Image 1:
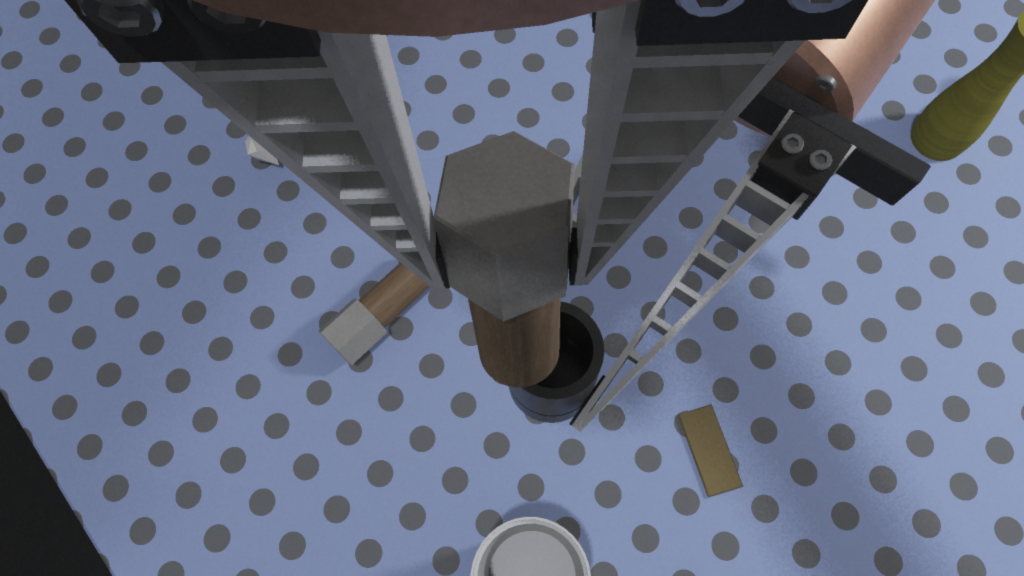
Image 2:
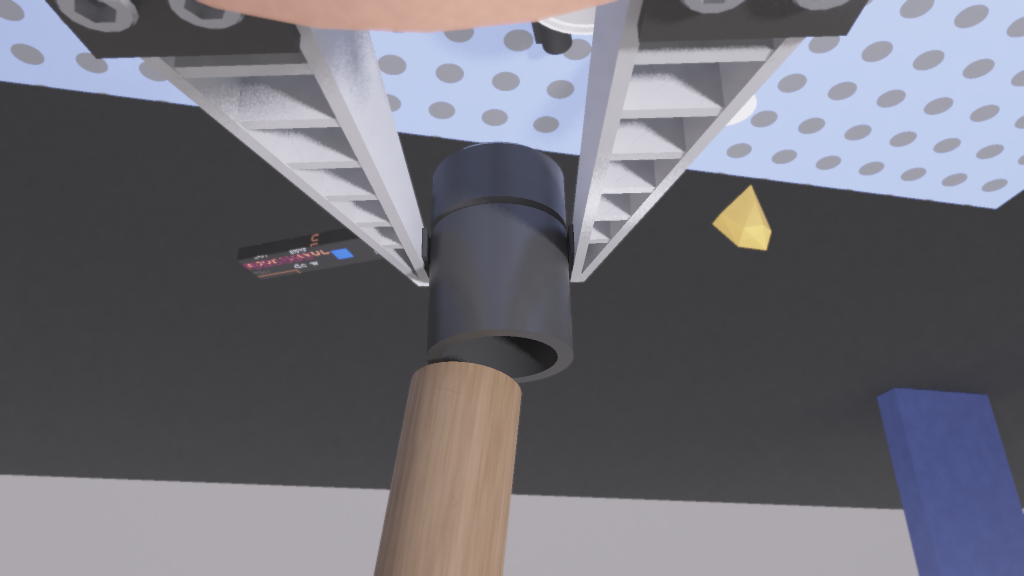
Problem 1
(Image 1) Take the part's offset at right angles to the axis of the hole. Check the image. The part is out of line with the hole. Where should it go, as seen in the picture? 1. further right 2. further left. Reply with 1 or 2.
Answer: 1
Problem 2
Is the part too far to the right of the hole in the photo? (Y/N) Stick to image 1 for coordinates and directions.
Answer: N
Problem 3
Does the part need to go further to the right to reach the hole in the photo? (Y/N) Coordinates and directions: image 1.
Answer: Y
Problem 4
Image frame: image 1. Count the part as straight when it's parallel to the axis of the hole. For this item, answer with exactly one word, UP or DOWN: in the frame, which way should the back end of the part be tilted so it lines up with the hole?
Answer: DOWN
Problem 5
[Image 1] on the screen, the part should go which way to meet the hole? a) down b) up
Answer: b
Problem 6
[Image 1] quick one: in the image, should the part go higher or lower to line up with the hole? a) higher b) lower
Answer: a
